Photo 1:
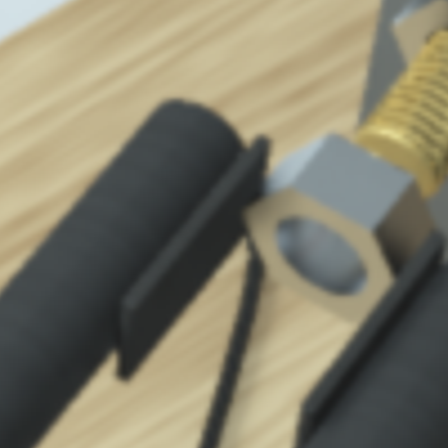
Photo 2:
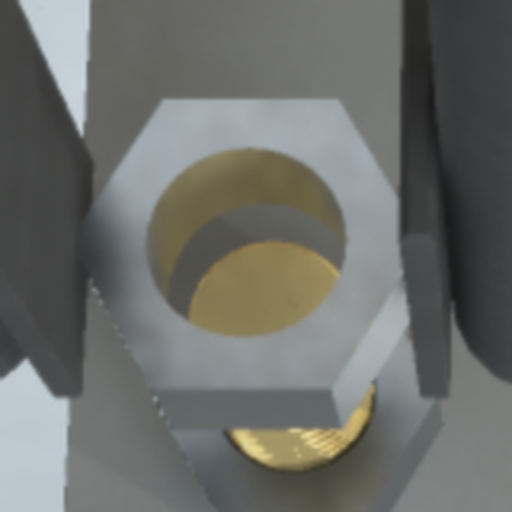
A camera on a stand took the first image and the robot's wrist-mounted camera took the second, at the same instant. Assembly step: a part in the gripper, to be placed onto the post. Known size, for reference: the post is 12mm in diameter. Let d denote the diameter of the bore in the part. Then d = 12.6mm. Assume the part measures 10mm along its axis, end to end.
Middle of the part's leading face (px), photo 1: (364, 200)
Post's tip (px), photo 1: (392, 166)
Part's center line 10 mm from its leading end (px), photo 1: (321, 255)
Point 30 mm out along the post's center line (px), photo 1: (262, 332)
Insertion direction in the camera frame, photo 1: [0.62, -0.61, 0.50]
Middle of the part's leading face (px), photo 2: (262, 292)
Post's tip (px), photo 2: (271, 318)
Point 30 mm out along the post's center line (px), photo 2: (220, 160)
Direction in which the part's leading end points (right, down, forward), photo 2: [0.00, 0.28, 0.96]
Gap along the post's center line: 6.5 mm
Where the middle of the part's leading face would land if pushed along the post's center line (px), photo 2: (271, 321)
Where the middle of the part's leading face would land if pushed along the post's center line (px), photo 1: (392, 165)
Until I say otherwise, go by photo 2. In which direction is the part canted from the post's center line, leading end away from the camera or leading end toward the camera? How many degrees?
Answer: 0.0°
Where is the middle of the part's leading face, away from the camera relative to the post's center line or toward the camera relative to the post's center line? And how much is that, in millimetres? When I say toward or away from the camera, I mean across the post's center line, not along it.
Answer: Toward, 0.2 mm
